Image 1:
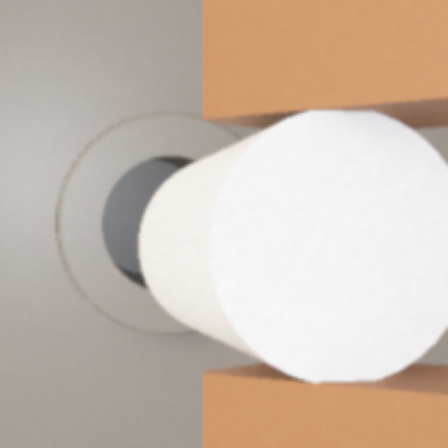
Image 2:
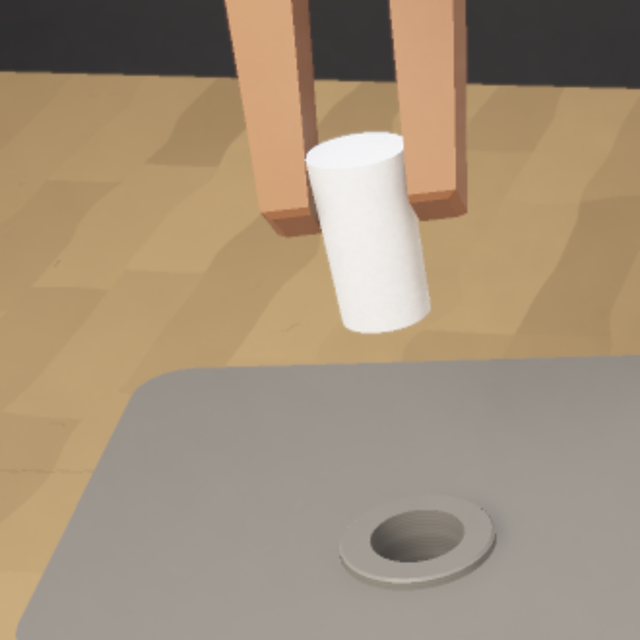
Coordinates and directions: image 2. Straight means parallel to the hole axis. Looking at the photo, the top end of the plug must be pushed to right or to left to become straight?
right
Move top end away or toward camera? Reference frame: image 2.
toward
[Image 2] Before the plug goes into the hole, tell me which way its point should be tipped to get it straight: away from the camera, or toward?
Away
